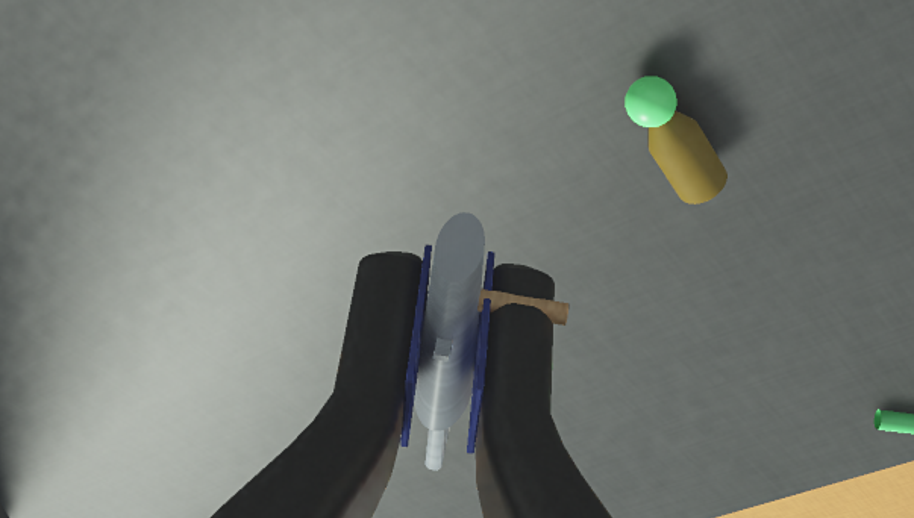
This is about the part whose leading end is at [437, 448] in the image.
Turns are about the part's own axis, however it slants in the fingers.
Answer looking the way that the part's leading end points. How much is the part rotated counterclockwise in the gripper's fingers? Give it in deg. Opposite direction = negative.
-5
